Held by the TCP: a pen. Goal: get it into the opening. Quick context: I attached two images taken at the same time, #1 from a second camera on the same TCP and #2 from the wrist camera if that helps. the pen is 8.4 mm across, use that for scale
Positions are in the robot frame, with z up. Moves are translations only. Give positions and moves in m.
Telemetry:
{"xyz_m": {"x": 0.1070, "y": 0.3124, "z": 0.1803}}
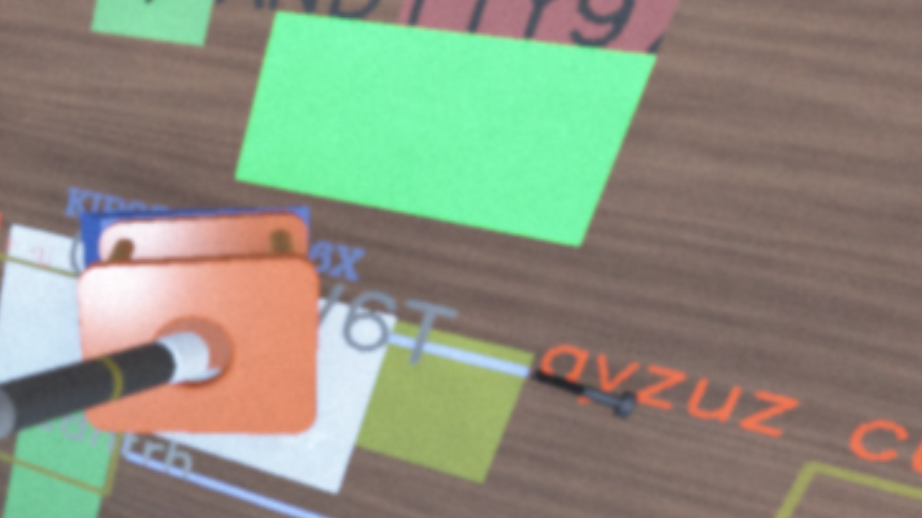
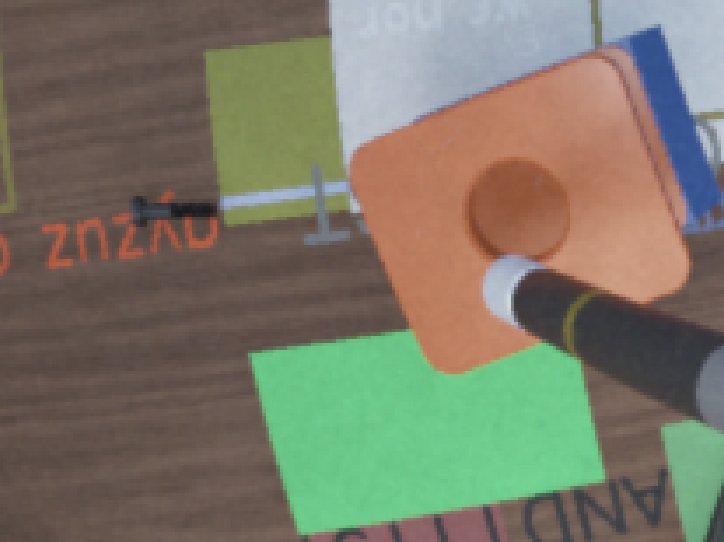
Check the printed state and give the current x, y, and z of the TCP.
{"x": 0.1070, "y": 0.3124, "z": 0.1803}
